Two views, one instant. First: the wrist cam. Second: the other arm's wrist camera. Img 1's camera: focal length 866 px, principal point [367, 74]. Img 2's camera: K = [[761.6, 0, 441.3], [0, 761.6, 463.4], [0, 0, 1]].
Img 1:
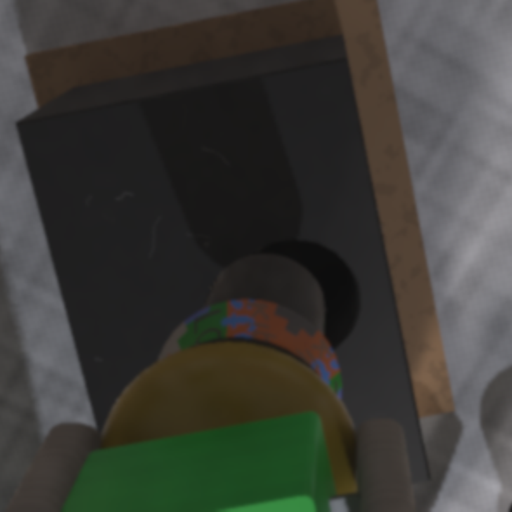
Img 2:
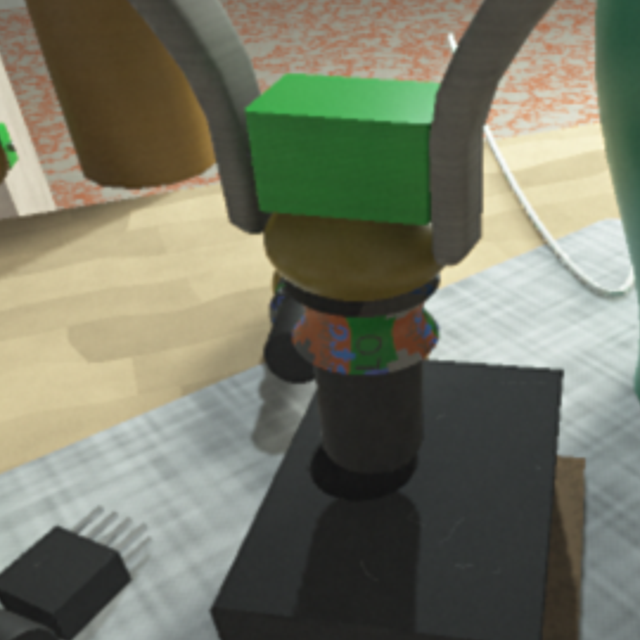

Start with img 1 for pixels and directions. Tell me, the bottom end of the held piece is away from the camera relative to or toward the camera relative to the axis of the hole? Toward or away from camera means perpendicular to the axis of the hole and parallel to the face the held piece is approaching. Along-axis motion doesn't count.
toward
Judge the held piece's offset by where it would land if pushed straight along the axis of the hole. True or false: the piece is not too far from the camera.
True
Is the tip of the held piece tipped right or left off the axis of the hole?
right
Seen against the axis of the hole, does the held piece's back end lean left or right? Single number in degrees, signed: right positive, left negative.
-2
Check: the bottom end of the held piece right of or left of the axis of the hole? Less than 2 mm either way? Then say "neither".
left
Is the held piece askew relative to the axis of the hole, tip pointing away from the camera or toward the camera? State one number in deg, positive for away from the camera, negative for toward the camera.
-1
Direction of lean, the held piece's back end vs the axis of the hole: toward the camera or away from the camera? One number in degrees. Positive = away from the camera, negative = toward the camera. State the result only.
1
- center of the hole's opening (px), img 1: [295, 300]
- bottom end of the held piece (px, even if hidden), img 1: [266, 307]
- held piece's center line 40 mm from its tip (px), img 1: [234, 447]
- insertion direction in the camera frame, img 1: [-0.05, -0.16, 0.99]
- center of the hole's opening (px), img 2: [362, 462]
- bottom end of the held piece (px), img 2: [373, 441]
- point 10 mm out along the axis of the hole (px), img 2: [358, 425]
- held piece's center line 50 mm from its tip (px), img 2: [358, 200]
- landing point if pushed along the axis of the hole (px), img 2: [376, 475]
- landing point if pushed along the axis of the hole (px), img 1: [269, 285]
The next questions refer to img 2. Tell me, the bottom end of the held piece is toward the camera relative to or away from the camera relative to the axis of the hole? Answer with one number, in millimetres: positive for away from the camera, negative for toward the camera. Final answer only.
-4.9
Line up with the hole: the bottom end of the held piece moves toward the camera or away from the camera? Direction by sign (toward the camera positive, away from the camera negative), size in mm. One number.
-4.9
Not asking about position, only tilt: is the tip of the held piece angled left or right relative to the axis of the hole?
left
